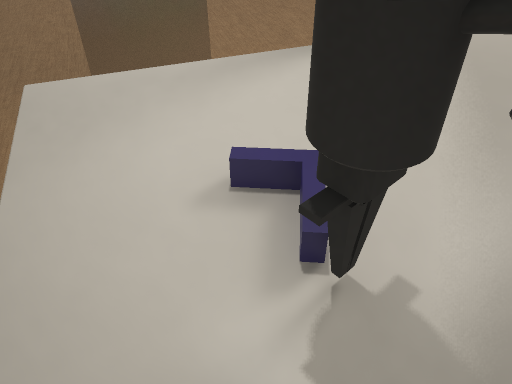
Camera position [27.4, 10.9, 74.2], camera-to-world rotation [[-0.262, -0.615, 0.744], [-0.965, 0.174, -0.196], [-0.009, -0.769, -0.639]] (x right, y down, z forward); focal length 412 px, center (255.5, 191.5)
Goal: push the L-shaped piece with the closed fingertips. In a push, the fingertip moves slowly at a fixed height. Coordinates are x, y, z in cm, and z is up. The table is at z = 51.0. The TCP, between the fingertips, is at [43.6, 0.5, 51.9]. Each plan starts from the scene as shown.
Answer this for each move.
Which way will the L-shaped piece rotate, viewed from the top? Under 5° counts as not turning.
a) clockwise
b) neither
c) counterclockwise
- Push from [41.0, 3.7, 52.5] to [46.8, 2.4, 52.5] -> b
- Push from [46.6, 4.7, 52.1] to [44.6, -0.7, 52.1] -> c
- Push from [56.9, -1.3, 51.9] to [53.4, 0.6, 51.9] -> b
